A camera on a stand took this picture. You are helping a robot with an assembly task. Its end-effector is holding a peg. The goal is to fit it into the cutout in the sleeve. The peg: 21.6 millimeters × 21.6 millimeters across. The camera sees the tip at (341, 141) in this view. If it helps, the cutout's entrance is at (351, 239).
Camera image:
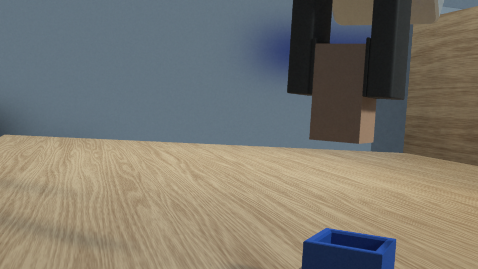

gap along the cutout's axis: 43 mm
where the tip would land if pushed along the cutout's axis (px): (334, 238)
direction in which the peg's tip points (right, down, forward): [-0.06, 1.00, 0.05]
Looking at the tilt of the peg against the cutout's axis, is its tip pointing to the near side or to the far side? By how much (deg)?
0°
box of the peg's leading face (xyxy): [309, 138, 373, 143]
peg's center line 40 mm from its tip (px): (348, 47)
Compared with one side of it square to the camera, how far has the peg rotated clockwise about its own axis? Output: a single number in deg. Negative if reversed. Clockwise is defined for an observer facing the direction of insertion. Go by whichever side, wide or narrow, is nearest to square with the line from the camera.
18
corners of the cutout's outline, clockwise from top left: (315, 240), (331, 230), (385, 238), (374, 250)
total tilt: 0°
